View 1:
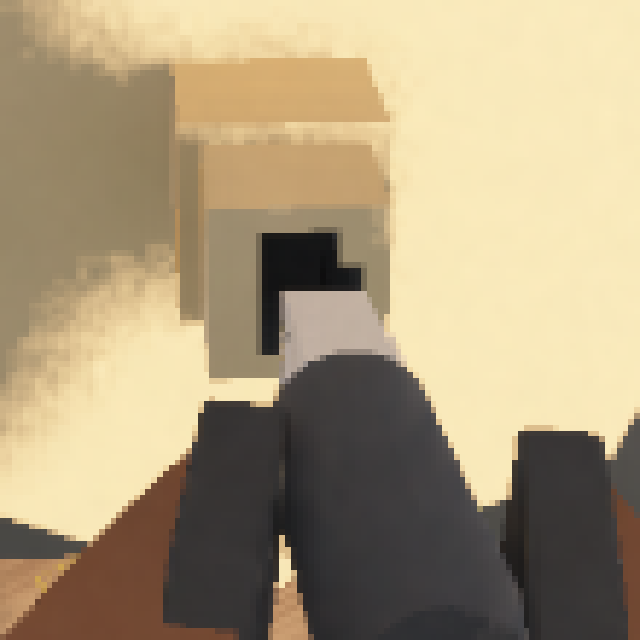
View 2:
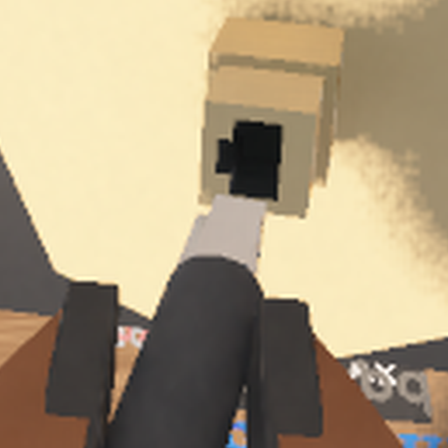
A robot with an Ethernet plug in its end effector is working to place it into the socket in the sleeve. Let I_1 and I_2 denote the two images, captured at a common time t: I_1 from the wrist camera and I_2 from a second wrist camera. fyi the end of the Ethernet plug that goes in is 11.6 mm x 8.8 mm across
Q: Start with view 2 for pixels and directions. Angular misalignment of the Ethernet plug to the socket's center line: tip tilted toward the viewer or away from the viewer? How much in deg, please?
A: 5 deg toward

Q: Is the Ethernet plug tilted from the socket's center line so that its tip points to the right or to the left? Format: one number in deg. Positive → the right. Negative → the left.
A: 1

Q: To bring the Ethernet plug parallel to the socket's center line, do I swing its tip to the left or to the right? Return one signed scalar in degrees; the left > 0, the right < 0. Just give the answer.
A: 1

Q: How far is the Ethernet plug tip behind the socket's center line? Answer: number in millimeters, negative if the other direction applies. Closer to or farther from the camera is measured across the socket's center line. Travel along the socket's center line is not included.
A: 3
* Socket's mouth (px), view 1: (299, 294)
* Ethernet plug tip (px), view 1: (320, 359)
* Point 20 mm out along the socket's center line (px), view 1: (322, 400)
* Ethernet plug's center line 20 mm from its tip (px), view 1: (359, 467)
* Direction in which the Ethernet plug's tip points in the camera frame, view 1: [-0.13, -0.48, 0.87]
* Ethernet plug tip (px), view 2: (237, 235)
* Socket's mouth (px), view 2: (255, 160)
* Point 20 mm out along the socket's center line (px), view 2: (236, 221)
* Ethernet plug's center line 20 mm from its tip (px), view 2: (207, 325)
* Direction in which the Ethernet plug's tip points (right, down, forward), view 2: [0.25, -0.63, 0.73]
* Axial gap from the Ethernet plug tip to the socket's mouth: 18 mm
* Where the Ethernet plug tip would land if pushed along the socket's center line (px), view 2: (255, 178)
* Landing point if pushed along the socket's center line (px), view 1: (298, 265)

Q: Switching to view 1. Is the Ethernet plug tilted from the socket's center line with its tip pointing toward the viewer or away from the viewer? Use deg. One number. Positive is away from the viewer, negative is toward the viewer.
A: 4

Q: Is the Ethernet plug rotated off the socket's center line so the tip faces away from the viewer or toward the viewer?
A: Away

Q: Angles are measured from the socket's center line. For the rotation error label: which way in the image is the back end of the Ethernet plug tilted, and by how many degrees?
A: Right, 3°
